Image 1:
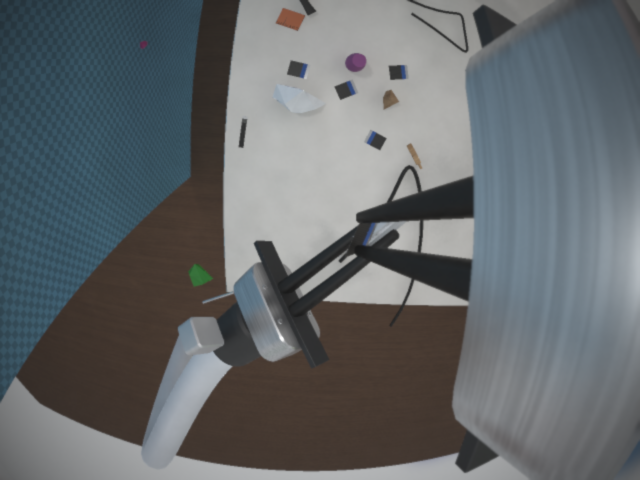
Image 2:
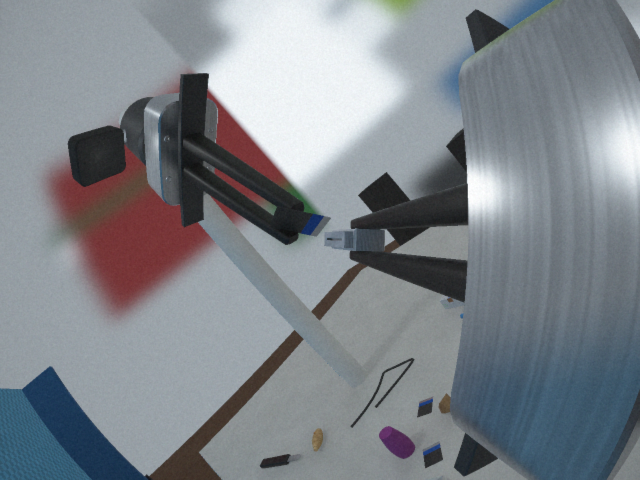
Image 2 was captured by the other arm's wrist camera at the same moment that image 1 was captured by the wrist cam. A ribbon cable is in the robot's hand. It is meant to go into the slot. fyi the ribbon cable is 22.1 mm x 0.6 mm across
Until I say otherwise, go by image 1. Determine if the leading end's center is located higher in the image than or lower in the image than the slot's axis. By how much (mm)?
lower, 5 mm
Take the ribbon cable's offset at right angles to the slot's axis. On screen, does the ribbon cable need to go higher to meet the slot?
Yes
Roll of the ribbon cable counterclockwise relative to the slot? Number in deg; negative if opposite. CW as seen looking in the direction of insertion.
26.0
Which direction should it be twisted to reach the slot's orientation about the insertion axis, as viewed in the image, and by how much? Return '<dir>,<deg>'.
clockwise,26.0
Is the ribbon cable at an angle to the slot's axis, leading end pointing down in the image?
no
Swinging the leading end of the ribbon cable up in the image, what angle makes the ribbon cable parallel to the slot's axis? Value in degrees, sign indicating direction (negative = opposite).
-6.2
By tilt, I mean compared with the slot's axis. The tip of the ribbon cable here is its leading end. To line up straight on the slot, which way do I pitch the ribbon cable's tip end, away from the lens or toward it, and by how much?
Toward the lens, 6.8°
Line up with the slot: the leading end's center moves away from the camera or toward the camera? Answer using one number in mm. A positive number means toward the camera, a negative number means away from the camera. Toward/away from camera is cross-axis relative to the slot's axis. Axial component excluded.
-5
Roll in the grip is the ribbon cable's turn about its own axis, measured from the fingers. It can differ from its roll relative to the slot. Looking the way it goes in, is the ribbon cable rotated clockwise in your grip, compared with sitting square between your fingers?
Yes
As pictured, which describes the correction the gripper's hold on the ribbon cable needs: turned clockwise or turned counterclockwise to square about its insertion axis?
It needs to be turned counterclockwise.
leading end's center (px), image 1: (371, 235)
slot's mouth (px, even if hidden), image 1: (370, 228)
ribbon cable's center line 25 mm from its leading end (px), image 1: (354, 240)
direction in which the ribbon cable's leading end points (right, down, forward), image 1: [0.55, -0.12, 0.82]
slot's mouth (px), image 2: (333, 239)
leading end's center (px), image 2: (323, 227)
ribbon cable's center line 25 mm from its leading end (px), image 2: (279, 218)
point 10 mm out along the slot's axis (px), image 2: (316, 238)
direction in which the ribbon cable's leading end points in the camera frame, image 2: [0.94, 0.18, 0.29]
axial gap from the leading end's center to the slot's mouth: 6 mm
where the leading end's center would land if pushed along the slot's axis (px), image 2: (333, 228)
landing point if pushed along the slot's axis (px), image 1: (376, 235)
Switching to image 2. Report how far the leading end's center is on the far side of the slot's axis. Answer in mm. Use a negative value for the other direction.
1
